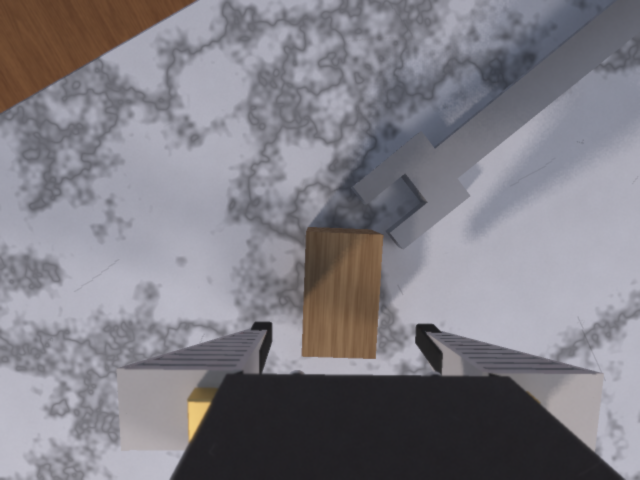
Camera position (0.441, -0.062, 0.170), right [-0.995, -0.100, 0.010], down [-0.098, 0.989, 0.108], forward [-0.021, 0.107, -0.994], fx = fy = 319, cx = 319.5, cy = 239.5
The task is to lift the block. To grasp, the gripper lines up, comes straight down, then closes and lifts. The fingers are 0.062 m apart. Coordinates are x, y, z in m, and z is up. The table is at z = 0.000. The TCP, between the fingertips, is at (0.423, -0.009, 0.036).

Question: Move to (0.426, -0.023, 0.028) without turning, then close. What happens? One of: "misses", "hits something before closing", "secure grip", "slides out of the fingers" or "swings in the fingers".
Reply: secure grip
